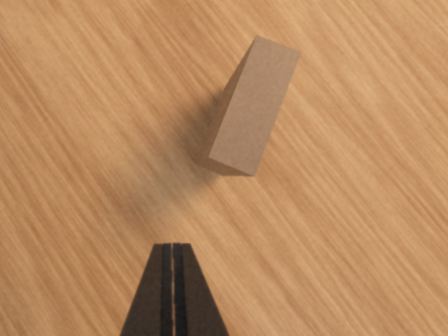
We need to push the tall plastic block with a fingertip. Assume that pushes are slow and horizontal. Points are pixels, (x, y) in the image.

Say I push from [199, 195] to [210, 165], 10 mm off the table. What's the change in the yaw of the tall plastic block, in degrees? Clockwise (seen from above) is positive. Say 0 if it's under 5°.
0
